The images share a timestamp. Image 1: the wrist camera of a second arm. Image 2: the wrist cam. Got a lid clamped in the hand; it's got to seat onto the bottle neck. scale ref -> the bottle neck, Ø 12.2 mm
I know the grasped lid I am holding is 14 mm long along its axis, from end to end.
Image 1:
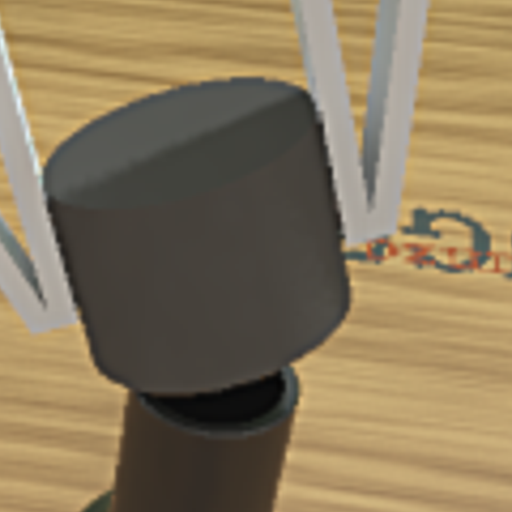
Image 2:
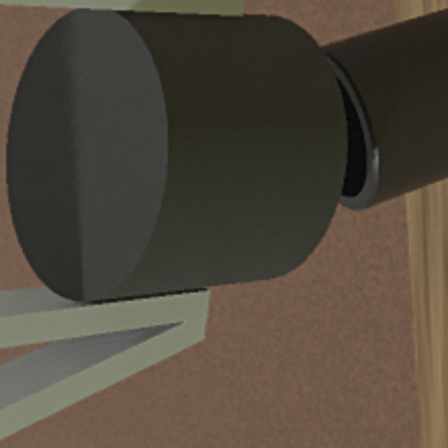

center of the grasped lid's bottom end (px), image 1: [220, 325]
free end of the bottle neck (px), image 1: [215, 378]
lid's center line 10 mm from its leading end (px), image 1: [188, 194]
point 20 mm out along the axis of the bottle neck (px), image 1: [260, 136]
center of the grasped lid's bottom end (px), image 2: [263, 145]
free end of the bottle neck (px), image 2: [332, 130]
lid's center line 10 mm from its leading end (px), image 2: [137, 149]
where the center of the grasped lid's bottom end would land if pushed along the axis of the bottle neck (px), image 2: [328, 123]
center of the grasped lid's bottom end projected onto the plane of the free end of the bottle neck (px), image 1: [209, 381]
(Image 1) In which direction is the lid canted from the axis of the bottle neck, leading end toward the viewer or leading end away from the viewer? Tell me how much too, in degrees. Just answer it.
toward, 7.8 degrees
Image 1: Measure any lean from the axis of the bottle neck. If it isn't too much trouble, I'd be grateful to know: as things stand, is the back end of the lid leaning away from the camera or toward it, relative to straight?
Away
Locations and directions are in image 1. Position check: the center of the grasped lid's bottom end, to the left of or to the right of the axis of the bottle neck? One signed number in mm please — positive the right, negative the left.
-0.4
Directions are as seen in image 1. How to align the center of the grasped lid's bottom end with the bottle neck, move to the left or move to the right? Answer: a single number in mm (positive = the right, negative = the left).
+0.4
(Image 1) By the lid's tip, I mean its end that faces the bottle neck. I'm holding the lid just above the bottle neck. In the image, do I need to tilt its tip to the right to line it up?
No
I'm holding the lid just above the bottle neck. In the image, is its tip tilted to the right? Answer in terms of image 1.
Yes
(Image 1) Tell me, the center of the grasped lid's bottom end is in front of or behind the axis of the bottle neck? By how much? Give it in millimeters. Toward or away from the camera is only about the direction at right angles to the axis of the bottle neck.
in front, 0.5 mm
